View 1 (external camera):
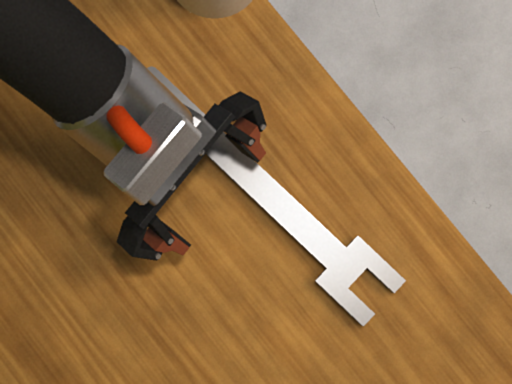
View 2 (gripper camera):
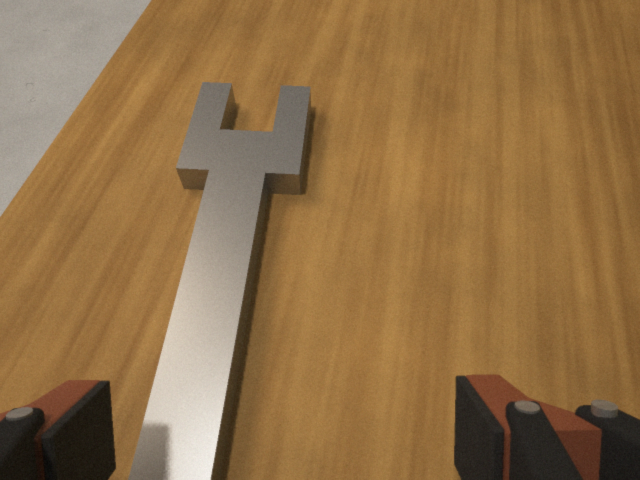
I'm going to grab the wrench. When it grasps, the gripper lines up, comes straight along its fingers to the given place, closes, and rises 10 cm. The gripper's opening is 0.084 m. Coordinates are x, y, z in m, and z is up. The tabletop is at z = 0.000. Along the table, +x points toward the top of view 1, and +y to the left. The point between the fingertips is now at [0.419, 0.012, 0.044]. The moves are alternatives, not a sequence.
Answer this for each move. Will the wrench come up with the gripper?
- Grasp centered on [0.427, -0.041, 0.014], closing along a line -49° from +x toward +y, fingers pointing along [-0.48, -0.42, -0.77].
Yes.
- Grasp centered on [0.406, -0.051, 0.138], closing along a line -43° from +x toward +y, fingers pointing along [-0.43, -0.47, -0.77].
No.
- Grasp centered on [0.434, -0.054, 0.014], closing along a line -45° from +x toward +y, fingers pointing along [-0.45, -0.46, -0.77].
Yes.
